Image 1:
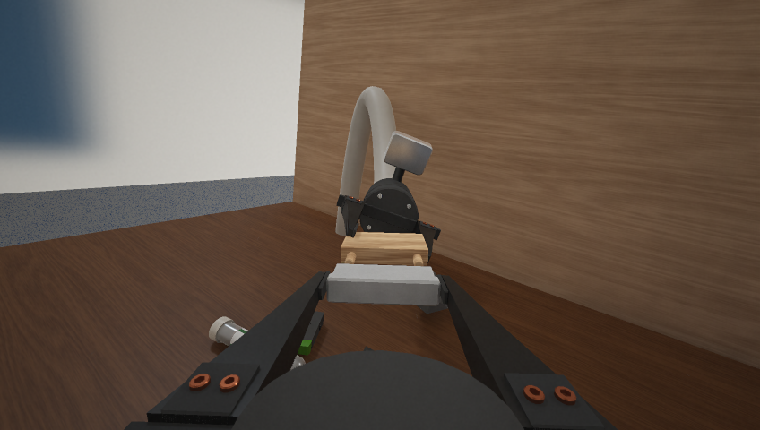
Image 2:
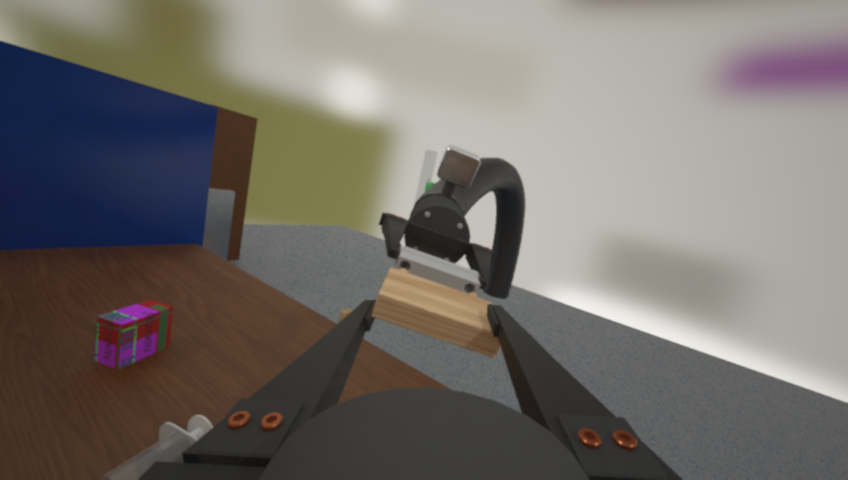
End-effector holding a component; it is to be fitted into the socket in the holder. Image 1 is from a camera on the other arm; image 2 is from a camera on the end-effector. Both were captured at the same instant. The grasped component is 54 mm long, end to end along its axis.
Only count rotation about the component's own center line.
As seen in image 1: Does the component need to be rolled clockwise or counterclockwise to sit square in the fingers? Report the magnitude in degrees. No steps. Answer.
Clockwise, 18 degrees

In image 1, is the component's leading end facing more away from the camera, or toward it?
Toward

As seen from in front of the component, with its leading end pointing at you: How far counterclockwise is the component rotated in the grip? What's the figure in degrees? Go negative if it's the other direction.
18

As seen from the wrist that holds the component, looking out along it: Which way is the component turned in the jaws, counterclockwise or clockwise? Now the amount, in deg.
Clockwise, 18 degrees

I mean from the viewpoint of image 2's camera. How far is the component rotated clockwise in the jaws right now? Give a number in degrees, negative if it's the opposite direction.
18
